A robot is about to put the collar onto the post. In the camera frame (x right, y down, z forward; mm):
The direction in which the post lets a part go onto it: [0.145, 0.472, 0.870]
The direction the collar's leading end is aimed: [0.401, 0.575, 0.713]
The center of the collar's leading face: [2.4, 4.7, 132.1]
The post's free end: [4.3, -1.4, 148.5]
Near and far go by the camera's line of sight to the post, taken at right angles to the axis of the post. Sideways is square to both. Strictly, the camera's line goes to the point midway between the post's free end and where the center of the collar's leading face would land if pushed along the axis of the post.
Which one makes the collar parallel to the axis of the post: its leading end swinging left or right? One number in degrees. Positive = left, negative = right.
12.9
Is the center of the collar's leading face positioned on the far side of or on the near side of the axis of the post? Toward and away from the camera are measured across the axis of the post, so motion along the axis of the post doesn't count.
near side
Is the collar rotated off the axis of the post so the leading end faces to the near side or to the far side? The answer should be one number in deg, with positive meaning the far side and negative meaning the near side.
-13.0
